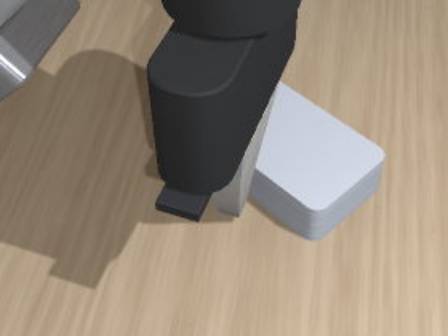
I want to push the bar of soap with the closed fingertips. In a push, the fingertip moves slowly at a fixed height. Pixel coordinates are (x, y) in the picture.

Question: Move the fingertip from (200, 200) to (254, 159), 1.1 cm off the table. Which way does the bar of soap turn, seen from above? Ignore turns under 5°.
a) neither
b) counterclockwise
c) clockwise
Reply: c
